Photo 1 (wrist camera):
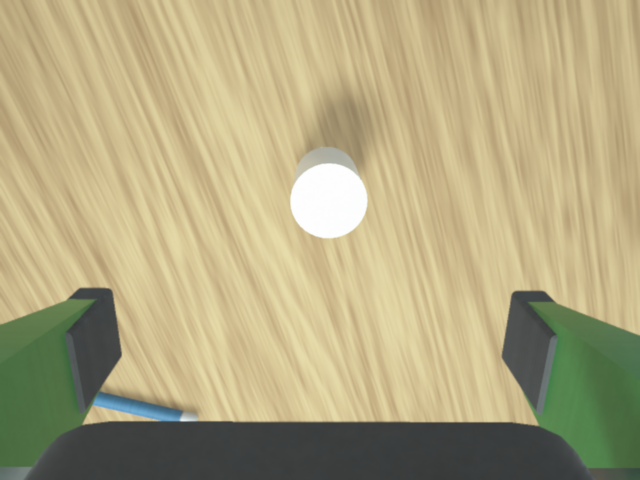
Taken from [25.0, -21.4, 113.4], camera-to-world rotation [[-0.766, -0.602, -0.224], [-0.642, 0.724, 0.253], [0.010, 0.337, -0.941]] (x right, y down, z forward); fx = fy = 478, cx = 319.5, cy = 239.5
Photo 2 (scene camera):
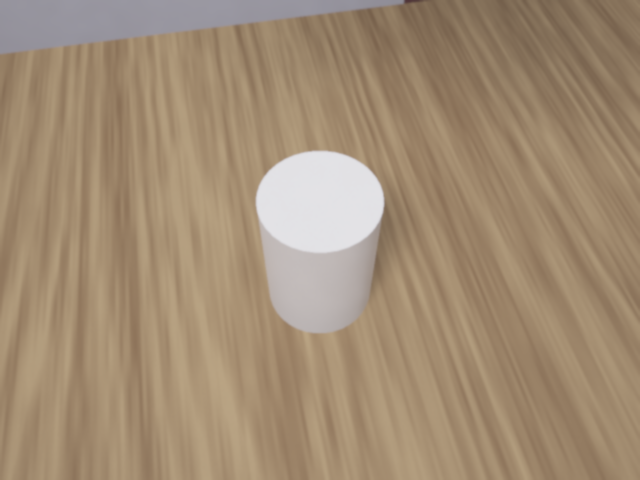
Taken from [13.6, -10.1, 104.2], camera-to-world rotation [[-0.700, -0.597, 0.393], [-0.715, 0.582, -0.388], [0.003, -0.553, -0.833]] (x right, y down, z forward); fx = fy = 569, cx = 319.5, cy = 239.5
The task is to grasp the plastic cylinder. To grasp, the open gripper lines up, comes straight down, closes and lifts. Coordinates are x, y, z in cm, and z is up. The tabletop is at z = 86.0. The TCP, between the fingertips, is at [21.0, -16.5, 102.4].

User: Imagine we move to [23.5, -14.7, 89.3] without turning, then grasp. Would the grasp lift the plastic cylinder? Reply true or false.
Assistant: false

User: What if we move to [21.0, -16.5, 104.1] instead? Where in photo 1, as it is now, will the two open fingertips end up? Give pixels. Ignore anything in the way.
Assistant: [90, 359] and [532, 361]

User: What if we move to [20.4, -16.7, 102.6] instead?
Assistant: [142, 335] and [530, 337]

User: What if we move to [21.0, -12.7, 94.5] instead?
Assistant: [142, 291] and [374, 292]
